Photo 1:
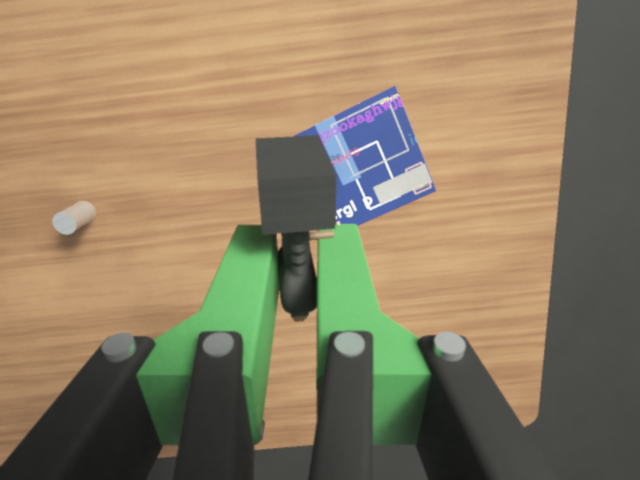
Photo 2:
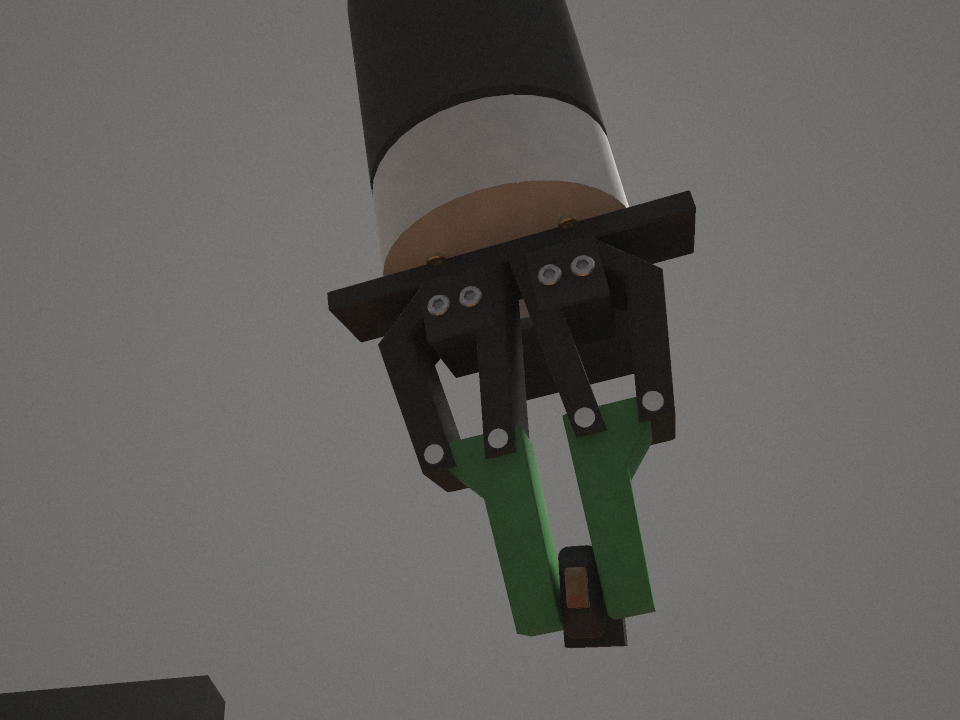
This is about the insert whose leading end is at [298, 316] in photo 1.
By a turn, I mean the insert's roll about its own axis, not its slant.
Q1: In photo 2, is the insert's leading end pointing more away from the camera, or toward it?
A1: toward
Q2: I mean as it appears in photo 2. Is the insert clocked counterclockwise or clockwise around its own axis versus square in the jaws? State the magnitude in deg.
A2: clockwise, 8°
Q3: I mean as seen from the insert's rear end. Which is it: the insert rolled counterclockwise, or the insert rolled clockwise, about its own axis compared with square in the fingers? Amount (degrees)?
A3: counterclockwise, 8°
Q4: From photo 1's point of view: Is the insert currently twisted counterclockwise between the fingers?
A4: yes
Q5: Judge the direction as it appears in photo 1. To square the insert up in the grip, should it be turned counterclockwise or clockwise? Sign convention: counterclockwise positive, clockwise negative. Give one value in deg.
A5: -8
